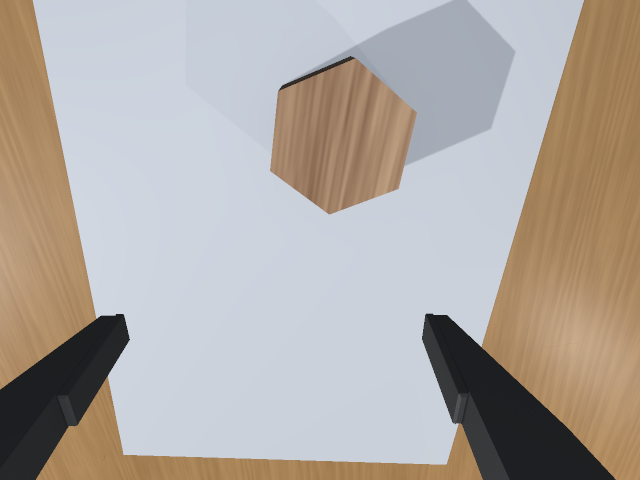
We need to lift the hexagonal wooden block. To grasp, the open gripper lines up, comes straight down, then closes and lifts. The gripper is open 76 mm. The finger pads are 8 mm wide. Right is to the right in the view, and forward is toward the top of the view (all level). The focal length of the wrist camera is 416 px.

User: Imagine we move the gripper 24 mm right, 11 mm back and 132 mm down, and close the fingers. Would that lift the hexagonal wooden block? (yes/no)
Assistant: no
